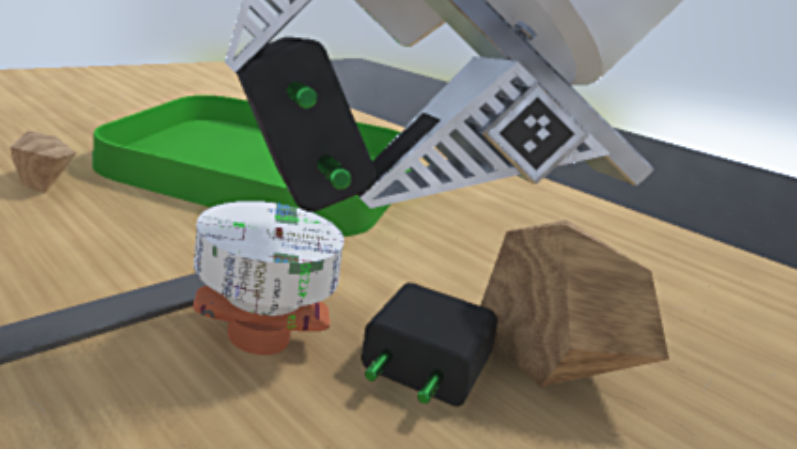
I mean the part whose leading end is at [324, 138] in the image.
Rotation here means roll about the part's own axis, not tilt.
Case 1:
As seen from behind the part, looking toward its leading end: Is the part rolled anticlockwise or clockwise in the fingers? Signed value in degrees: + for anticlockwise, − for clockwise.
22
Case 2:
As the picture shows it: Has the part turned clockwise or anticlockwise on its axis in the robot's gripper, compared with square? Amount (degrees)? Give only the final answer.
clockwise, 22 deg
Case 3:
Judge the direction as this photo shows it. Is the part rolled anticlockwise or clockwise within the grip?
clockwise
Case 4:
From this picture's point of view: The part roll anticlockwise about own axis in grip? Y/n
no
